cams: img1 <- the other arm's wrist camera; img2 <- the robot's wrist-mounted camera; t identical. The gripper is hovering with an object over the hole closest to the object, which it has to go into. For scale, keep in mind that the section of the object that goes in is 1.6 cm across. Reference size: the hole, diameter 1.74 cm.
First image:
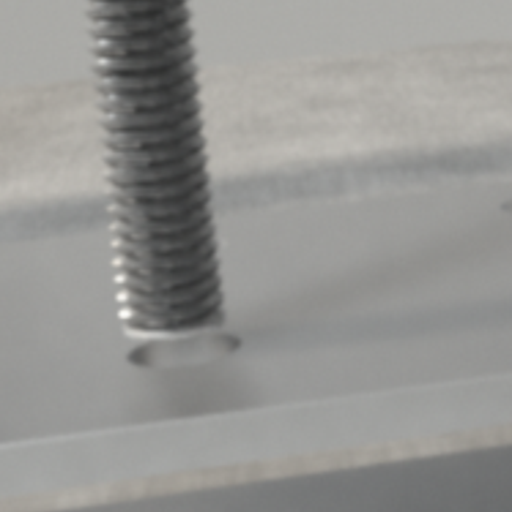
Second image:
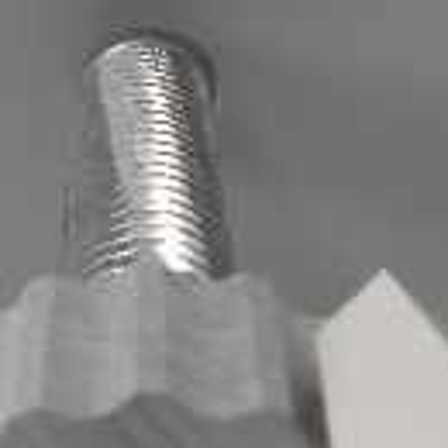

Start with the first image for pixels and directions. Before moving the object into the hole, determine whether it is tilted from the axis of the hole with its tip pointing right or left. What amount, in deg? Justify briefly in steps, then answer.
Tip at (175, 326)
30 mm back along its center line: (152, 135)
If it were straight, that would be at (146, 135)
The difference has a component of 6.1 px right
At about 6.92 px/mm, that's 6.1 / 6.92 = 0.9 mm
Its tail end leans asin(0.9 / 30) = 2° that way, so its tip points left
So: Left, 2 degrees
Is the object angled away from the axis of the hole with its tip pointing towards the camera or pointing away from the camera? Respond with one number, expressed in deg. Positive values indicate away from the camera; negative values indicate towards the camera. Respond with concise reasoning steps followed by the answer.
If it were straight, the object would be seen about 75° from end-on
It's seen about 74° from end-on
Its tail end leans 75 - 74 = 1° towards the camera, so its tip points away from the camera
So: 1
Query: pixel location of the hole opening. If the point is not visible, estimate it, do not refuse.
(184, 349)
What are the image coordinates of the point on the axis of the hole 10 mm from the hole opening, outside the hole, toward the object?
(175, 287)
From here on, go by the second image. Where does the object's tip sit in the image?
(144, 101)
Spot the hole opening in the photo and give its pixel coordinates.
(148, 97)
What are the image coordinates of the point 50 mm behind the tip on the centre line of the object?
(146, 299)
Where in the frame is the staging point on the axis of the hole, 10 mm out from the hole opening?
(148, 124)
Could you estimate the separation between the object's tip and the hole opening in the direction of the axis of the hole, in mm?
3.8 mm
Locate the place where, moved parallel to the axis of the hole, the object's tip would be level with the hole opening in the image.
(144, 91)
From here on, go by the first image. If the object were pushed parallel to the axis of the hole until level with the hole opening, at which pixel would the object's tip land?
(178, 350)
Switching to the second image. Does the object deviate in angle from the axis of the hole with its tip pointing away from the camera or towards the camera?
Towards
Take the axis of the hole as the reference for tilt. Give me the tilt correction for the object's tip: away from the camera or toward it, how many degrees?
Away from the camera, 2°
